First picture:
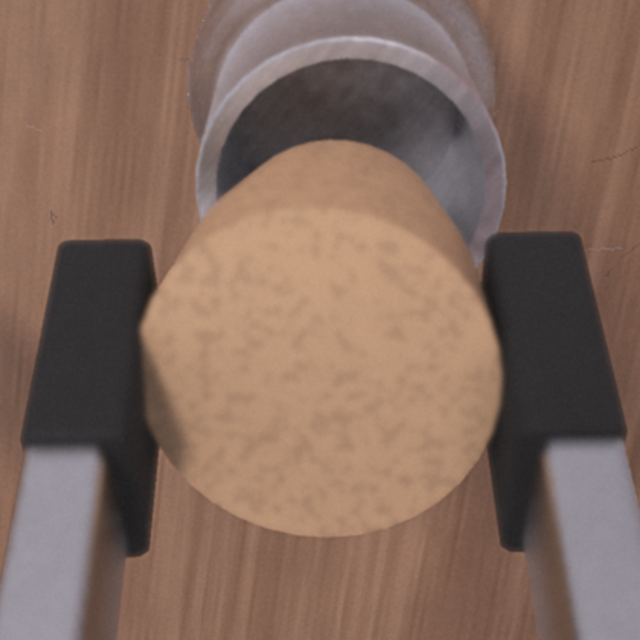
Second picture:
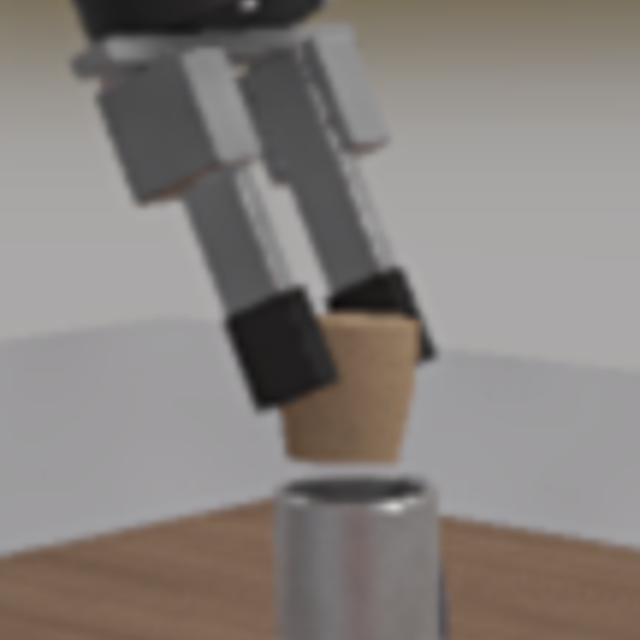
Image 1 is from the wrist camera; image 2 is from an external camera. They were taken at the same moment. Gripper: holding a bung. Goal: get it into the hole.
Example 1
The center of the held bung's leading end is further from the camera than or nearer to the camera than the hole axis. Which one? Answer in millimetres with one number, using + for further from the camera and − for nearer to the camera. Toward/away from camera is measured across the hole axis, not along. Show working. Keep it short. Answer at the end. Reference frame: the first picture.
The first picture: leading end at [335, 245], hole at [350, 188]
The second picture: leading end at [342, 459], hole at [355, 489]
Let g be the gap along the axis, d the offset away from the first picture's camera, and s the offset to the right in the first picture
s ≈ -2.2 mm
In the first picture it looks 6.6 mm out along the axis: 0.34 g + 0.94 d + 0.02 s = 6.6
In the second picture it looks 7.1 mm out along the axis: 0.98 g + 0.09 d - 0.16 s = 7.1
Solving: g = 6.5 mm, d = 4.7 mm
=> 4.7
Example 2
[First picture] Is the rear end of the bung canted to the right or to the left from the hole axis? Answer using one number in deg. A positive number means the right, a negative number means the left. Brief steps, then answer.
Leading end at [335, 245]
30 mm back along its center line: [318, 363]
If it were straight, that would be at [342, 363]
The difference has a component of 23.1 px to the left
At about 10.3 px/mm, that's 23.1 / 10.3 = 2.2 mm
Its rear end leans asin(2.2 / 30) = 4° that way, so its leading end points to the right
=> -4
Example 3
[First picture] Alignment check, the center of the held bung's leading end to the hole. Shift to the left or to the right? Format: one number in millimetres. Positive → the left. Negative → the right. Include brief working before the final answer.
Leading end at [335, 245], hole at [350, 188]
Gap along the axis ≈ 6.4 mm
Pushed straight in, it lands at [334, 225]
Its miss has a component of 18.1 px to the left
Scale that way ≈ 8.05 px/mm
Offset = 18.1 / 8.05 = 2.2 mm
=> -2.2
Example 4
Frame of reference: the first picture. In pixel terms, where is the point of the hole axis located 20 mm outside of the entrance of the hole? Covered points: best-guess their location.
[356, 251]
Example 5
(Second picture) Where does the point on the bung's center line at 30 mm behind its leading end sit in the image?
[345, 332]
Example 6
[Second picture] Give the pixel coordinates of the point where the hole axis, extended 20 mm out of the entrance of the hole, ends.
[354, 405]
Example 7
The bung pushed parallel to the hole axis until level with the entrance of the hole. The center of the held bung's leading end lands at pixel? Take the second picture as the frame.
[342, 486]
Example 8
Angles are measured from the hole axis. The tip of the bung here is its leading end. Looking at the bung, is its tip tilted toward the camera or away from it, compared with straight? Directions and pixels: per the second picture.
toward
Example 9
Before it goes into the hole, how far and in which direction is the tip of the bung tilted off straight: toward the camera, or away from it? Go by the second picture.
4° toward the camera
